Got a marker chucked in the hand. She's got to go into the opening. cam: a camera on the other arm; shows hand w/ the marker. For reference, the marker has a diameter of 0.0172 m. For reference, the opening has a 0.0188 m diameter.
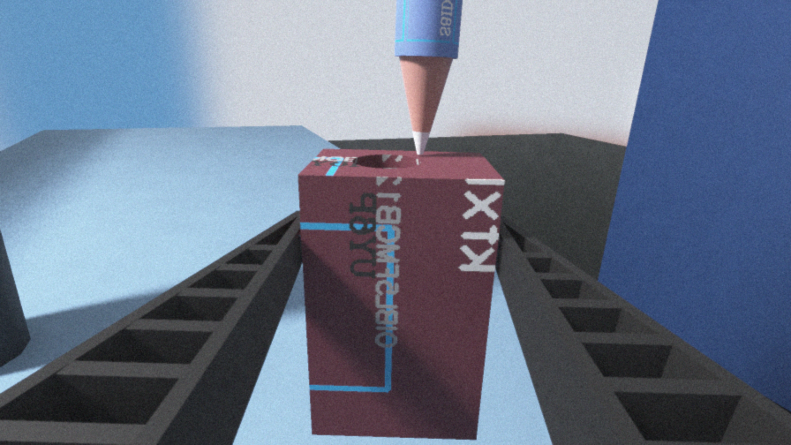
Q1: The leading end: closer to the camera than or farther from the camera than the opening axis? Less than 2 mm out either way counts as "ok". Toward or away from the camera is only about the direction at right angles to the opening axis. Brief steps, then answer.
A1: Leading end at (420, 154), opening at (386, 161)
Gap along the axis ≈ 0.6 mm
Pushed straight in, it lands at (420, 156)
Its miss has a component of 5.8 px farther from the camera
Scale that way ≈ 0.7 px/mm
Offset = 5.8 / 0.7 = 8.3 mm
Final answer: farther

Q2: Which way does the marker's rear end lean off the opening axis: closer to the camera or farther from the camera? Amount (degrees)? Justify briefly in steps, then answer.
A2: If it were straight, the marker would be seen about 79° from end-on
It's seen about 80° from end-on
Its rear end leans 80 - 79 = 1° farther from the camera, so its leading end points closer to the camera
Final answer: farther, 1°

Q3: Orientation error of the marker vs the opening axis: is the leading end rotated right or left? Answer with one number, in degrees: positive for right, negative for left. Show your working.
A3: Leading end at (420, 154)
30 mm back along its center line: (426, 43)
If it were straight, that would be at (424, 43)
The difference has a component of 2.3 px right
At about 3.72 px/mm, that's 2.3 / 3.72 = 0.6 mm
Its rear end leans asin(0.6 / 30) = 1° that way, so its leading end points left
Final answer: -1

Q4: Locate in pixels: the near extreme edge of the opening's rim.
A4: (384, 168)

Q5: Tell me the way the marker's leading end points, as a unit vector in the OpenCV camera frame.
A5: [-0.04, 0.95, 0.32]
